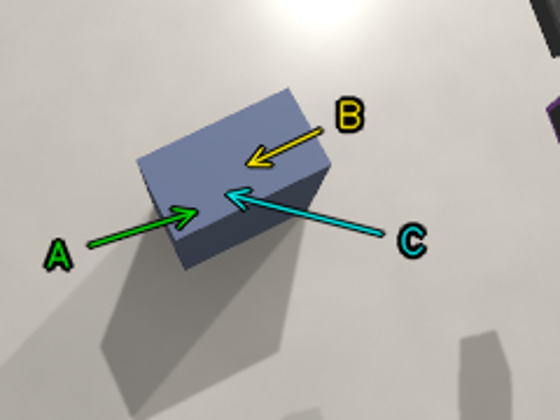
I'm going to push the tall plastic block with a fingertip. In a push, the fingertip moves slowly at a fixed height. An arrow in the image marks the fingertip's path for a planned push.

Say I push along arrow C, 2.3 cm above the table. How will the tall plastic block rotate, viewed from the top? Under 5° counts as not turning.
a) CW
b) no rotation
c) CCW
c
